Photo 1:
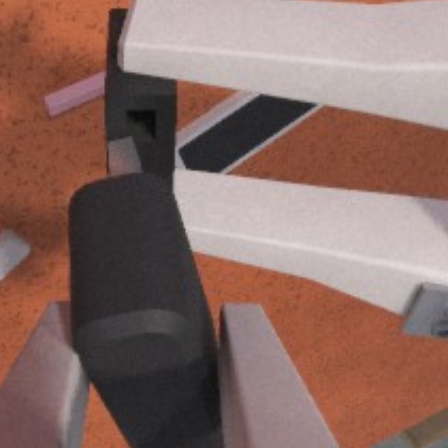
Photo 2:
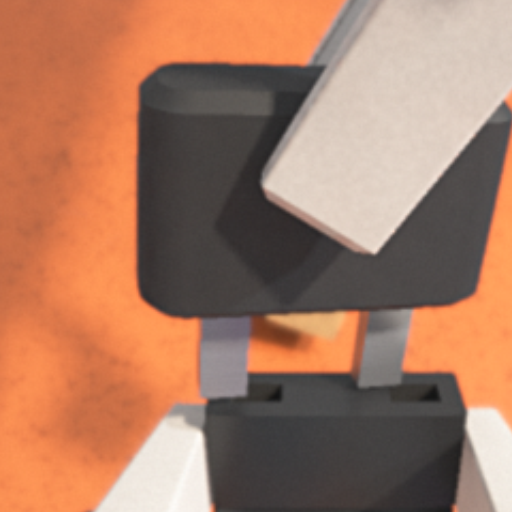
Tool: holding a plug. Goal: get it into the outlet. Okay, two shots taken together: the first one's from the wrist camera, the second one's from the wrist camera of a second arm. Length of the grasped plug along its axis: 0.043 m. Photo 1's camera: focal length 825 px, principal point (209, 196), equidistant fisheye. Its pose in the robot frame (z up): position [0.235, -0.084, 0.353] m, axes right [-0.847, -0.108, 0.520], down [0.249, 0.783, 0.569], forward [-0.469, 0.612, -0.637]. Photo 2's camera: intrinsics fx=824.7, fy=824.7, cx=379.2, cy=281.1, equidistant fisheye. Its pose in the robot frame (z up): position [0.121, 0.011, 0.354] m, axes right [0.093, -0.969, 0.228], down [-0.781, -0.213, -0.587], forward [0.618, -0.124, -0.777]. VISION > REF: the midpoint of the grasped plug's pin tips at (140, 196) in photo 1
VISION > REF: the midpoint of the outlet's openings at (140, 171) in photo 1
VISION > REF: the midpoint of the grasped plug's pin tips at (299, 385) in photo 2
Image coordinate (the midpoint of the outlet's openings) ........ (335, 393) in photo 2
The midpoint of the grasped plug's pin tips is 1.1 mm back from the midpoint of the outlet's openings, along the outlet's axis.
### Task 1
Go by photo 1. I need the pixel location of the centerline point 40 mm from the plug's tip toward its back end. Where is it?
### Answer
(160, 394)
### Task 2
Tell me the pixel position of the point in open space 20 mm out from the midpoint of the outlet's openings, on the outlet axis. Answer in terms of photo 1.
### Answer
(141, 267)
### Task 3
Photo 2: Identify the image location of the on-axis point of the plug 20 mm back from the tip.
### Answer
(313, 258)
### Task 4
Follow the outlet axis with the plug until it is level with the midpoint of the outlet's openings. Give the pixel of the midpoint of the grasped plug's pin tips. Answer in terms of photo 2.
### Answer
(299, 392)
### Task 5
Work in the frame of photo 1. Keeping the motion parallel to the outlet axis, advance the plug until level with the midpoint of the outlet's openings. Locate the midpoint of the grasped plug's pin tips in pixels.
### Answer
(140, 191)
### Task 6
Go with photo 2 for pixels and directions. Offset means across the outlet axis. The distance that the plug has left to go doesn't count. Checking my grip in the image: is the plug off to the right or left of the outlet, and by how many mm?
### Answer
Left, 5.1 mm
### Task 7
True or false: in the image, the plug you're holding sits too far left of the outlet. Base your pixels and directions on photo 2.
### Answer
True
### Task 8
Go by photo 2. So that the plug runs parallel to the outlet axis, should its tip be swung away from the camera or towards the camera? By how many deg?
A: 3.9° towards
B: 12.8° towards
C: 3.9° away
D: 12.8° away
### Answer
A
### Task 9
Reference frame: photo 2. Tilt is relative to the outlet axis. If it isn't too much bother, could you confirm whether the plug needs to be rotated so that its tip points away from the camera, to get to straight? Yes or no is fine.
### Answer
No
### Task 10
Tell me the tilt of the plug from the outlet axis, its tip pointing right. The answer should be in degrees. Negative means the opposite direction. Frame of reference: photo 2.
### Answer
-4.7
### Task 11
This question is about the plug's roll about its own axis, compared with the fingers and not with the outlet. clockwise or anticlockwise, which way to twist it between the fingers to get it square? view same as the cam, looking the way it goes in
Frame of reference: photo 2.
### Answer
clockwise
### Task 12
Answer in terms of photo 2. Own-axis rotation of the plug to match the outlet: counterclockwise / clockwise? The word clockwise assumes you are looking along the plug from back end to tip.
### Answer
Clockwise
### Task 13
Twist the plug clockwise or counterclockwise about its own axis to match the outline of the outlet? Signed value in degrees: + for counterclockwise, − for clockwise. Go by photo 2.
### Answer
-13.4
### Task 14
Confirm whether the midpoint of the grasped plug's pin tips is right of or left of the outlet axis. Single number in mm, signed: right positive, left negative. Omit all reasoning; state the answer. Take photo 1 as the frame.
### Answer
-0.1
